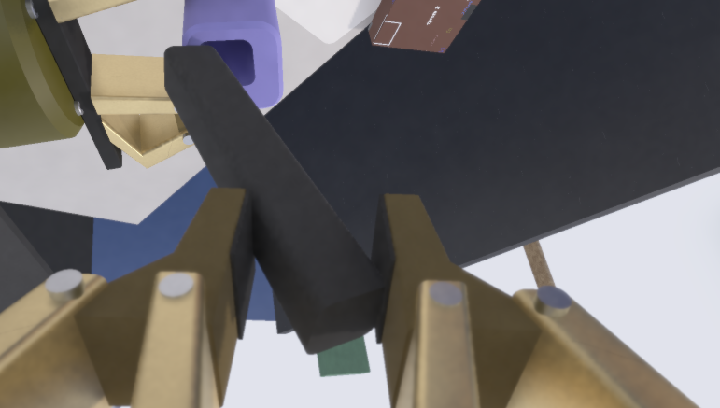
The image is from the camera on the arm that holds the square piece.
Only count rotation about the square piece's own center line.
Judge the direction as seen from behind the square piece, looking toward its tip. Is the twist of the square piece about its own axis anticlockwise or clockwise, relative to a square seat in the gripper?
Clockwise
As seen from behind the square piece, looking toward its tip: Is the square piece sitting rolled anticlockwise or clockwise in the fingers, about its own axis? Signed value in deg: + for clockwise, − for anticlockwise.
11
